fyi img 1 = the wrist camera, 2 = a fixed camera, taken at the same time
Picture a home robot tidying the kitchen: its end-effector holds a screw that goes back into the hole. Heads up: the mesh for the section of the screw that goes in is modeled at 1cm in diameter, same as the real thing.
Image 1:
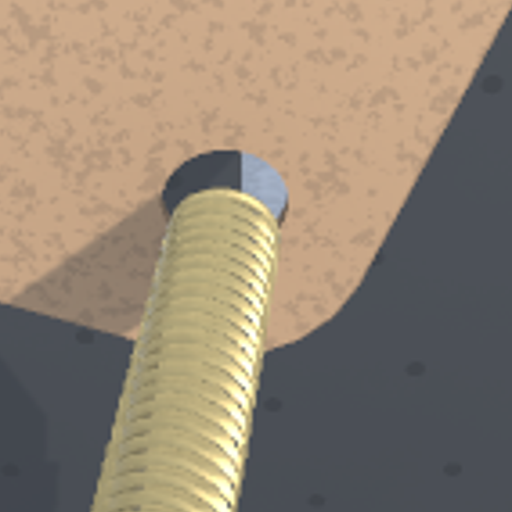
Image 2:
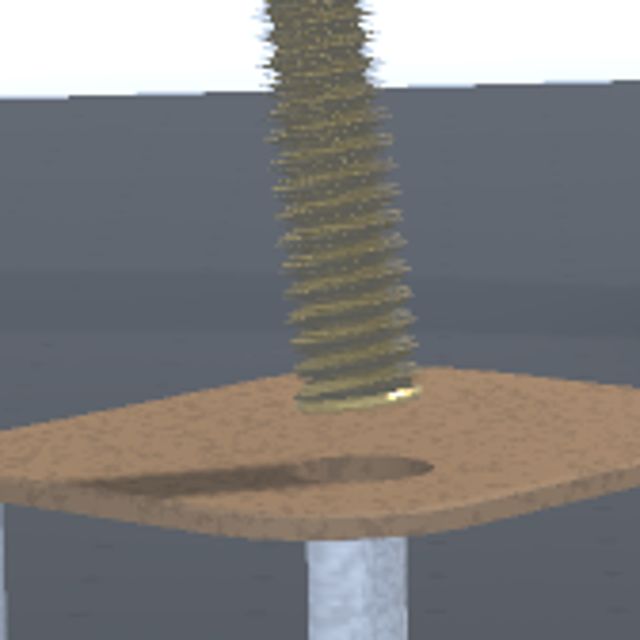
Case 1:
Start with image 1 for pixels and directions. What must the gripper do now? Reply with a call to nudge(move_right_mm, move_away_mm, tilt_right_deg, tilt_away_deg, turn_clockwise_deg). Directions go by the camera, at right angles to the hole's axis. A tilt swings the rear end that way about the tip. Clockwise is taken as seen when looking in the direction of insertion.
nudge(0.0, 0.2, 7, 2, 0)
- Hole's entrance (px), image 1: (224, 203)
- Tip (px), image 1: (224, 233)
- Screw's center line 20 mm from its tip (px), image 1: (192, 379)
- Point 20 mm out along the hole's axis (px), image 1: (224, 348)
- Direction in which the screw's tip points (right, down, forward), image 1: [0.20, -0.61, 0.77]
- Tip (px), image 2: (360, 404)
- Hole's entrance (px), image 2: (359, 468)
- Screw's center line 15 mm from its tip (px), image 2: (336, 207)
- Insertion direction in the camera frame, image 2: [0.05, 0.97, 0.22]
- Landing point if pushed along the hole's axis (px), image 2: (361, 468)
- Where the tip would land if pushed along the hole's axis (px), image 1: (224, 200)

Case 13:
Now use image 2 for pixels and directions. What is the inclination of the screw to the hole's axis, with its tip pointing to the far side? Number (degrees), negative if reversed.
-4
